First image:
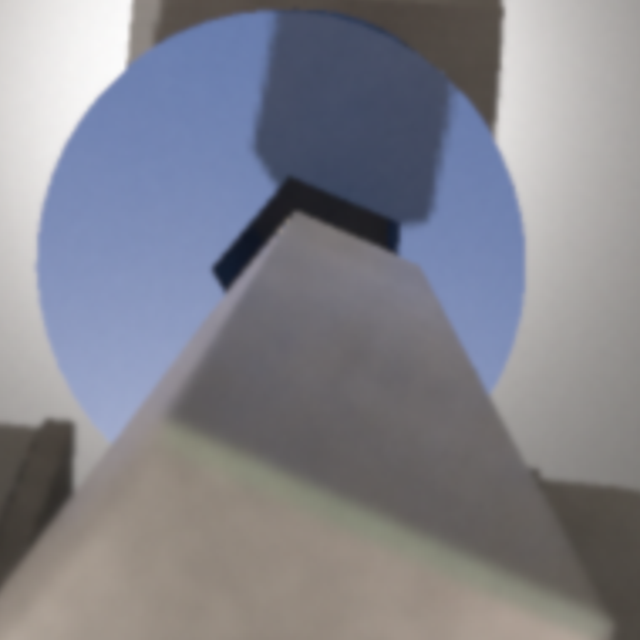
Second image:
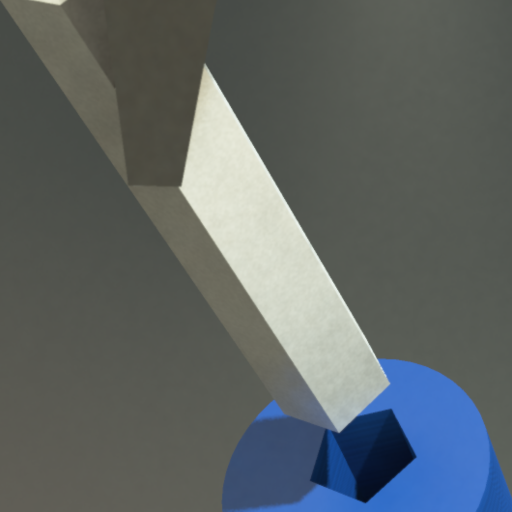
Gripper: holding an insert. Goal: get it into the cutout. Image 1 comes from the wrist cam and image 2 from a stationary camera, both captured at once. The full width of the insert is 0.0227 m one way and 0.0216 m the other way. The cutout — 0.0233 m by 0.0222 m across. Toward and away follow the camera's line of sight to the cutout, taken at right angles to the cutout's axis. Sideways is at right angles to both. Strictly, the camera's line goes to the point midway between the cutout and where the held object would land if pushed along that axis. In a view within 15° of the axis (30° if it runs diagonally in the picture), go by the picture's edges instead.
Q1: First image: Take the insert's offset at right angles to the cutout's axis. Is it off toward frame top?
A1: No

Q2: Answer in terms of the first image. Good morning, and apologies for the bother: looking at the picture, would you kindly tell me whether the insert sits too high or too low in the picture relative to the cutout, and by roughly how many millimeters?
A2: Too low, by 1.0 mm

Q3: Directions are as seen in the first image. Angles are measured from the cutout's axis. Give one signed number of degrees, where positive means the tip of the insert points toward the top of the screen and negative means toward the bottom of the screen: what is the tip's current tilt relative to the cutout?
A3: -5

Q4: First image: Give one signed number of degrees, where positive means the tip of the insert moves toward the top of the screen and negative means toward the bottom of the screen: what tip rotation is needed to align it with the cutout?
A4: 5

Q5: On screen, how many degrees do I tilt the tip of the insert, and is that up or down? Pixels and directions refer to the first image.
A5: 5°, up

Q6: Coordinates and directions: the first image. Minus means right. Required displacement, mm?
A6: 1.6 mm
